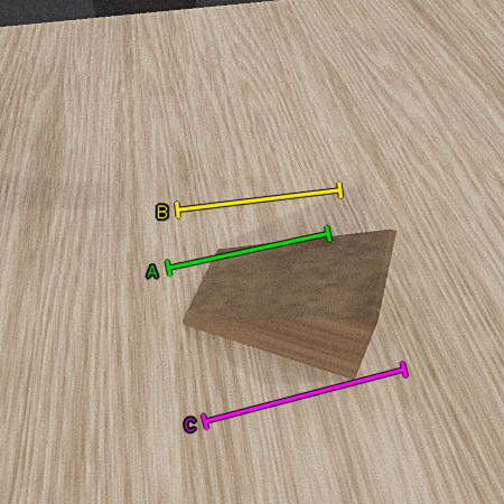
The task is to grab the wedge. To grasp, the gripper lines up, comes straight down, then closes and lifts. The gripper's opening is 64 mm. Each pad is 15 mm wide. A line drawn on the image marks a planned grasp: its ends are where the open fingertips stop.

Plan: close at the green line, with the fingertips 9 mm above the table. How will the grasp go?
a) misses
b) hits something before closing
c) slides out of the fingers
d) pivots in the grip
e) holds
c
